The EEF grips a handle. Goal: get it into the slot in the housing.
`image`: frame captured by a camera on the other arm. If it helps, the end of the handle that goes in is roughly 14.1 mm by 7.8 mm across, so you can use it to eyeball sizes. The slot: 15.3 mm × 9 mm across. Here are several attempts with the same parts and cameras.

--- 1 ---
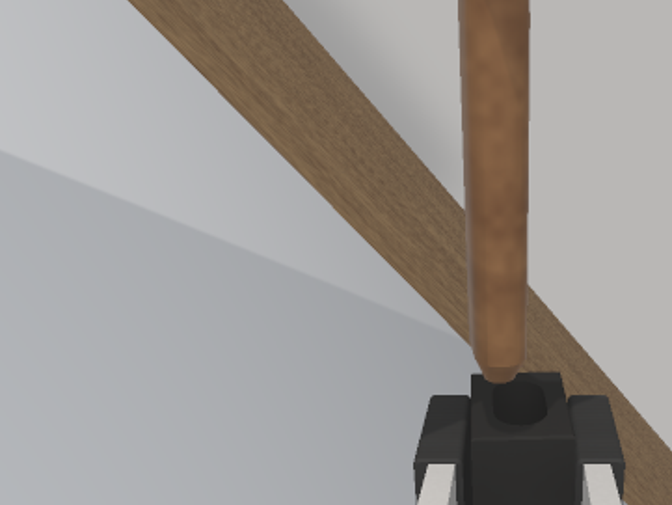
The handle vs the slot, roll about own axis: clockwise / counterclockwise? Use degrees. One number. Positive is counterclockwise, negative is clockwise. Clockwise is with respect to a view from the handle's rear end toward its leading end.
7

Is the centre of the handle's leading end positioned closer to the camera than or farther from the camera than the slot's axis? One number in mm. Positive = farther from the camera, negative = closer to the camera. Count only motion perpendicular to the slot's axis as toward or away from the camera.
-6.3

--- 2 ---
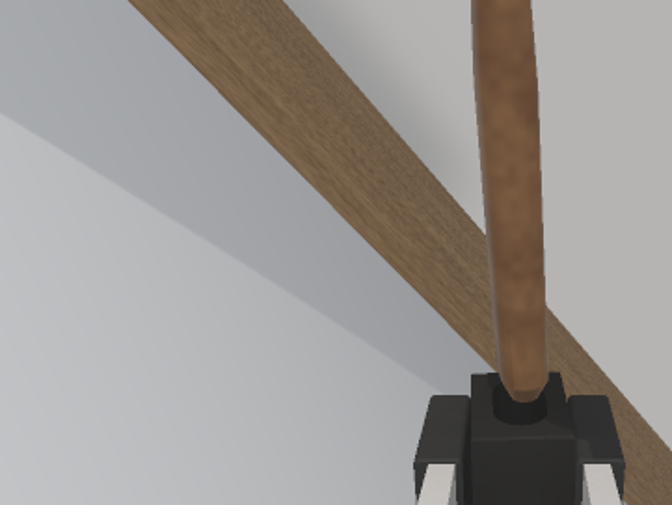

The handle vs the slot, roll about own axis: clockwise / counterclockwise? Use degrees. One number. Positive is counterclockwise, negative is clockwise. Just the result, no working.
6

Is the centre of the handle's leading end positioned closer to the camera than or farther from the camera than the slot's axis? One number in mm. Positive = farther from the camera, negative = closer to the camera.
2.4

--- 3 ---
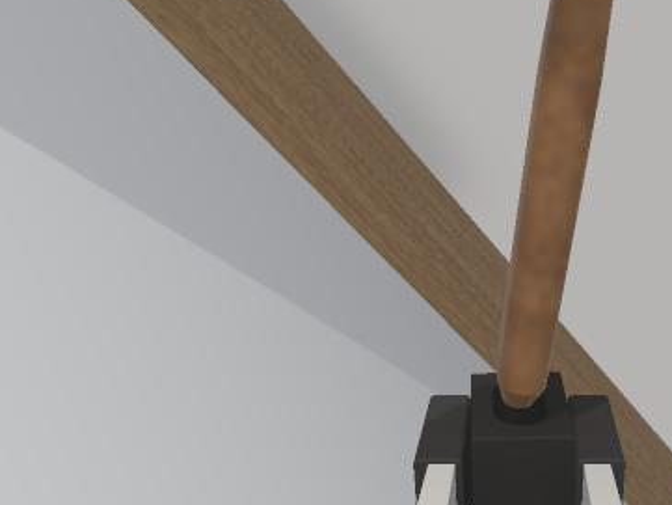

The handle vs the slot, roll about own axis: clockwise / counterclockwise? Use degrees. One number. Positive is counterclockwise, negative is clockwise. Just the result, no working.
0

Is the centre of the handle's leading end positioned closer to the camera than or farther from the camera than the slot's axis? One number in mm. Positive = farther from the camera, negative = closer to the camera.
-2.7

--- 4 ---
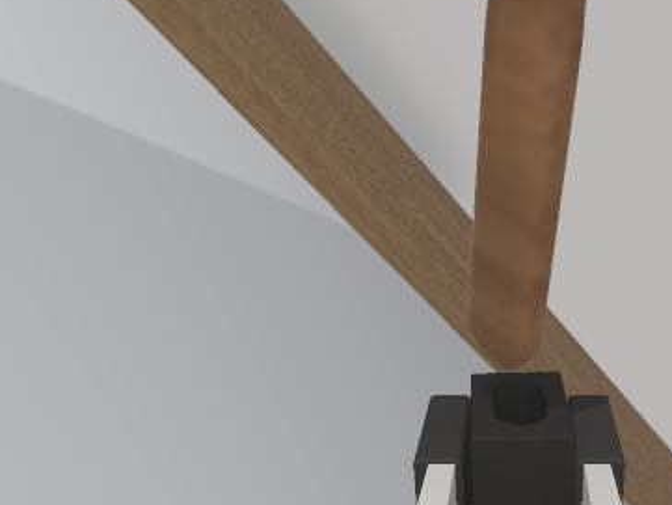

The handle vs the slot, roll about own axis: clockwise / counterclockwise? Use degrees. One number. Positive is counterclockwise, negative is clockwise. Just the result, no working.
37

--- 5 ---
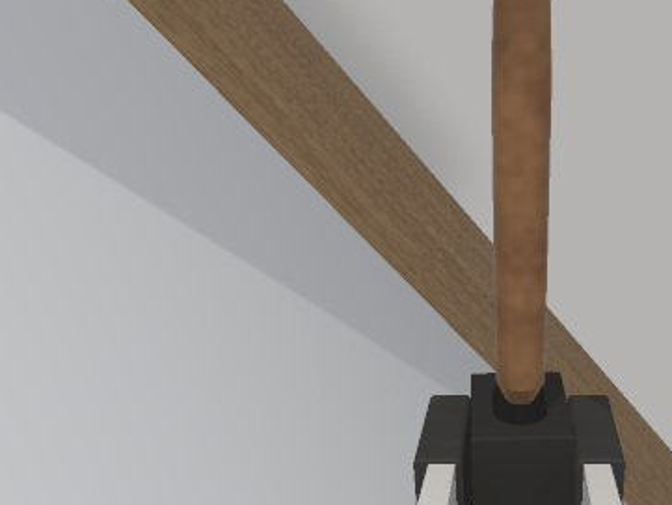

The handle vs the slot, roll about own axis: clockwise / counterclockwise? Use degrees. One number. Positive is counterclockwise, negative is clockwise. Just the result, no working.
0

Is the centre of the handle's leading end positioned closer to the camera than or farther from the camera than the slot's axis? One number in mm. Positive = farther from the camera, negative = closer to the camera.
0.0

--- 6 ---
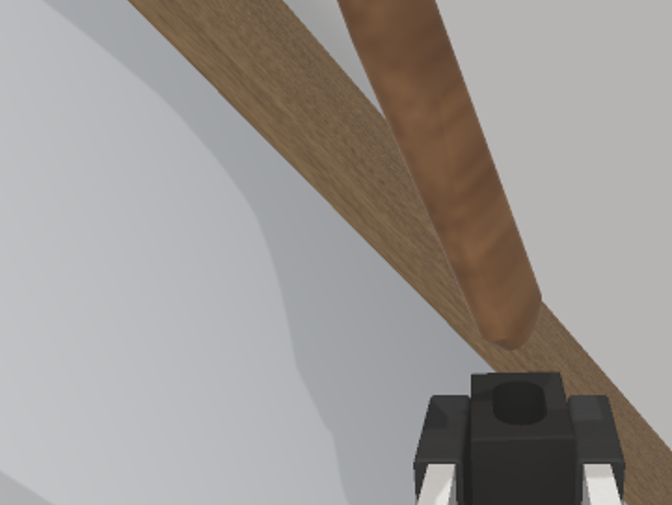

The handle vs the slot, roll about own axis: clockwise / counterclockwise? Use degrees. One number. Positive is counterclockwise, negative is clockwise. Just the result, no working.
-30

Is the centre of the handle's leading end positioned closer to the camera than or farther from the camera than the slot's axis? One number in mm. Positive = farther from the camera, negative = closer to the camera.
2.3

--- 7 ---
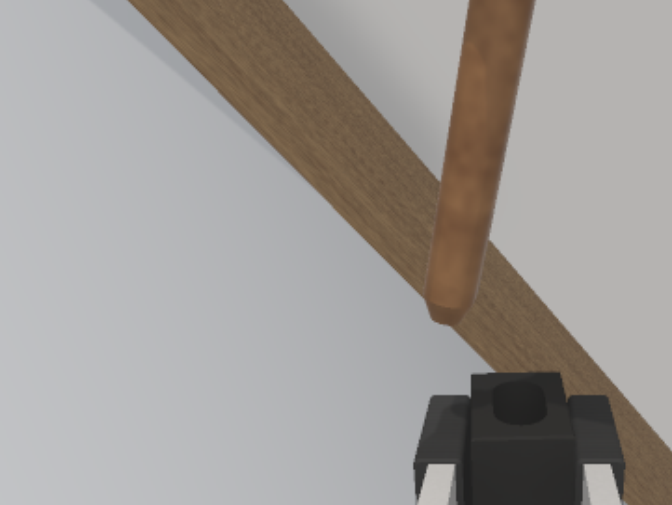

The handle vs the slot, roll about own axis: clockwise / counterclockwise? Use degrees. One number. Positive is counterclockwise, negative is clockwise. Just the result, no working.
-7

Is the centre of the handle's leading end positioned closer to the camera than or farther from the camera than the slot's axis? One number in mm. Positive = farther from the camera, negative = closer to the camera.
-0.3

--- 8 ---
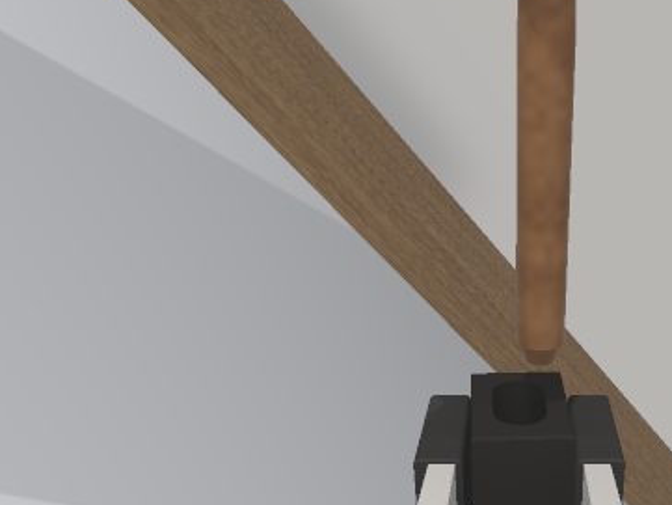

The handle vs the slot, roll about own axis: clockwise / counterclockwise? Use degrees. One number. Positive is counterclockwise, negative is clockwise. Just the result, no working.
-2

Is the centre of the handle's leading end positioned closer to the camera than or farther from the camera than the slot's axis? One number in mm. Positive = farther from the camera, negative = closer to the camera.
4.1
